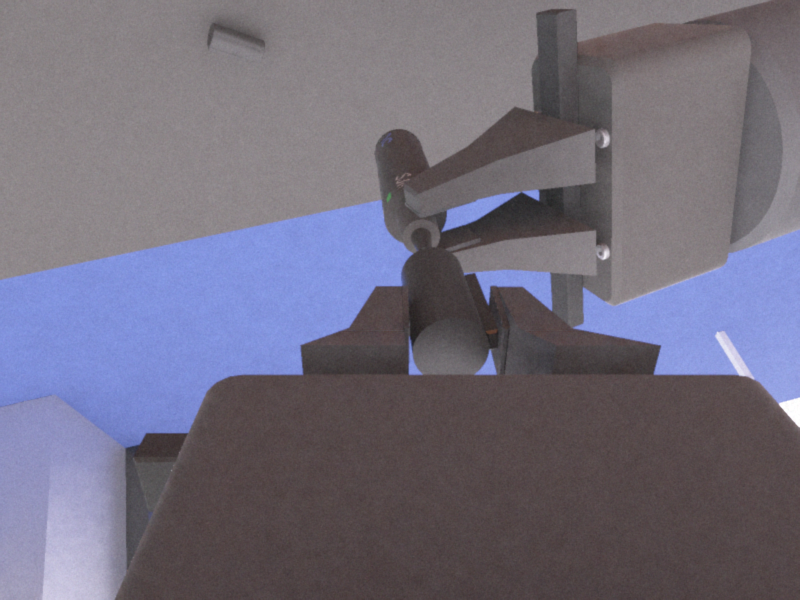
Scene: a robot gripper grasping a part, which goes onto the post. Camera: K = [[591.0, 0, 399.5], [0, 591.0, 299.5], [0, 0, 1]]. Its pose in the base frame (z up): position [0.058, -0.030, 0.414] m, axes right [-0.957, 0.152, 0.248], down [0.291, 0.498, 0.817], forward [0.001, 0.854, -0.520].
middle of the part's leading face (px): [431, 274]
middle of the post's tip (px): [425, 253]
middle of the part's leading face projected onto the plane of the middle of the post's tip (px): [426, 256]

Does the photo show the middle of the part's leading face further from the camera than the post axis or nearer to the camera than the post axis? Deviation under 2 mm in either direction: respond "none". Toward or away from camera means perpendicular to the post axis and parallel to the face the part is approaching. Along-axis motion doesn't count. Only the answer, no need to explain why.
none

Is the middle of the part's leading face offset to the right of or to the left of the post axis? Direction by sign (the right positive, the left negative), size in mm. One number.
+0.1

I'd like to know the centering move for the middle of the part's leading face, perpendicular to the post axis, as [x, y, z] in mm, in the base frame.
[0.1, -1.0, -0.6]

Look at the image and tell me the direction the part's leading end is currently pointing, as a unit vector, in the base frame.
[-0.08, 0.50, -0.86]

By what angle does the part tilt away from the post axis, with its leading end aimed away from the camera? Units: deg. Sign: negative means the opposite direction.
0
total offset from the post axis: 1.1 mm
